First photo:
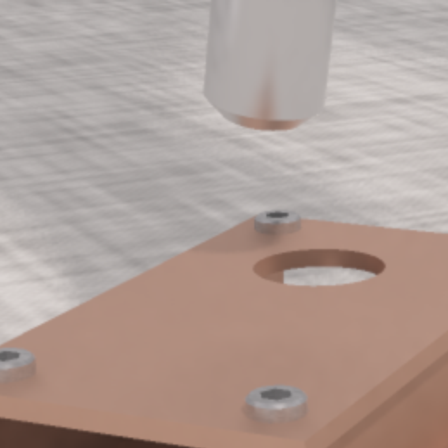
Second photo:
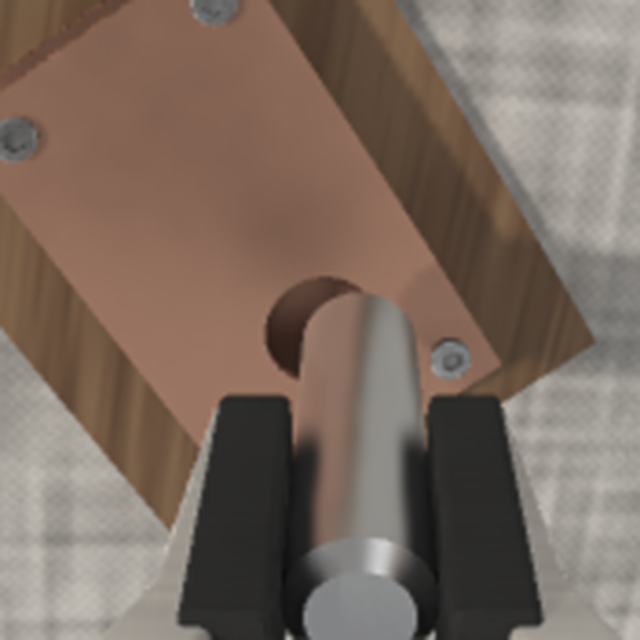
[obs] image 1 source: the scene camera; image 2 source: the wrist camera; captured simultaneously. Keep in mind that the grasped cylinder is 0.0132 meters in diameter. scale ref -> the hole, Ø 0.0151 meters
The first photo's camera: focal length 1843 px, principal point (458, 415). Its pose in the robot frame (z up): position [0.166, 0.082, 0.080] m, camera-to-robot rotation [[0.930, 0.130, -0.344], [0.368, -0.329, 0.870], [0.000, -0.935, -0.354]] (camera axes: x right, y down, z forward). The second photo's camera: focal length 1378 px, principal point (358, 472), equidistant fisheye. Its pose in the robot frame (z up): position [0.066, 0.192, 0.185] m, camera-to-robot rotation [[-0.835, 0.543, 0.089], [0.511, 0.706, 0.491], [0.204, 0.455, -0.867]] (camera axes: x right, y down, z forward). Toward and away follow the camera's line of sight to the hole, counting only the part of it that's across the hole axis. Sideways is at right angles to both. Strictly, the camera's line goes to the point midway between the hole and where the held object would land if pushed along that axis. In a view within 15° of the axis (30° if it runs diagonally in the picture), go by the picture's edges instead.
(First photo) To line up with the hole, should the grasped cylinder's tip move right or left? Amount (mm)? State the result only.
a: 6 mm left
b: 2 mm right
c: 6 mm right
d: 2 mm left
c

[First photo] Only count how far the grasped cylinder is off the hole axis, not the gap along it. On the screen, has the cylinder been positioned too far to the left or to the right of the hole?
It has been positioned too far to the left.

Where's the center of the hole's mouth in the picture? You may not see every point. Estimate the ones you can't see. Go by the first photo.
(319, 266)

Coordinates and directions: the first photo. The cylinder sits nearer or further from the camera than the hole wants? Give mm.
Nearer, 2 mm.

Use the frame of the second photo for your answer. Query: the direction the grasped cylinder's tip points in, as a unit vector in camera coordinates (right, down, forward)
[0.00, -0.49, 0.87]

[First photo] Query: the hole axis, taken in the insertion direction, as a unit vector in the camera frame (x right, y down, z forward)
[0.00, 0.94, 0.35]

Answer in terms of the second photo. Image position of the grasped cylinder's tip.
(359, 338)

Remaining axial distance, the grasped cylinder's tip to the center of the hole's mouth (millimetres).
18 mm

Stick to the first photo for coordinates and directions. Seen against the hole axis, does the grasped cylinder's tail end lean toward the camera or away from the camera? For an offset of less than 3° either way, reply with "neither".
toward

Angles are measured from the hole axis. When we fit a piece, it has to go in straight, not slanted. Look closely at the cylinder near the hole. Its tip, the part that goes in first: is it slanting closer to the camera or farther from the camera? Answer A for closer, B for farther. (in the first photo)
B

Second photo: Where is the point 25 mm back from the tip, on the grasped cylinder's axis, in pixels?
(360, 437)

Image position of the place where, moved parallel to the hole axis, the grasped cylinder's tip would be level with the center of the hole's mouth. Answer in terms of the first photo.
(268, 273)

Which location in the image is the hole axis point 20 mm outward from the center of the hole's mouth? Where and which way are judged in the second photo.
(353, 392)

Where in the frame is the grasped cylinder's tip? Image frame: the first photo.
(262, 115)

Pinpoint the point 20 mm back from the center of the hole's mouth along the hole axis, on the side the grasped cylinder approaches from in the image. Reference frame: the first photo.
(314, 91)

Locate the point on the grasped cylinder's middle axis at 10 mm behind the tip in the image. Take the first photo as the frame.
(271, 26)

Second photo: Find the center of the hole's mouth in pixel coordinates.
(322, 331)

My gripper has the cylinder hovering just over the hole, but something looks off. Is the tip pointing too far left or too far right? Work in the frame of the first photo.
Too far left.

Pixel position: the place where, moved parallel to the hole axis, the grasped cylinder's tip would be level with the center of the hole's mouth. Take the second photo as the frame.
(331, 287)
